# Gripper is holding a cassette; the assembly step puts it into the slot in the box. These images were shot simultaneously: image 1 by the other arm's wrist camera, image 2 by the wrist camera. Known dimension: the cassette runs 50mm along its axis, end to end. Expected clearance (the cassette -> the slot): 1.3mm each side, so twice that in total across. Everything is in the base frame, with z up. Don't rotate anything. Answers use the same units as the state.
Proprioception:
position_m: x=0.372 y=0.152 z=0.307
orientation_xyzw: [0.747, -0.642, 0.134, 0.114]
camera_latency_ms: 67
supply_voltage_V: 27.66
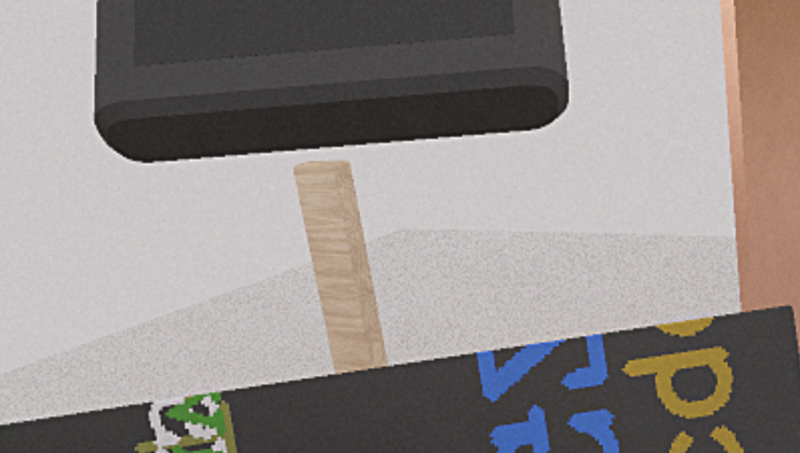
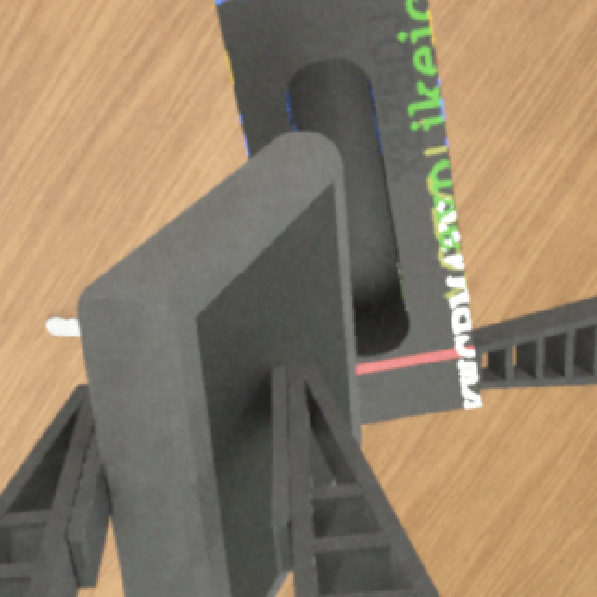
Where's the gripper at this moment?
x=0.372 y=0.152 z=0.307
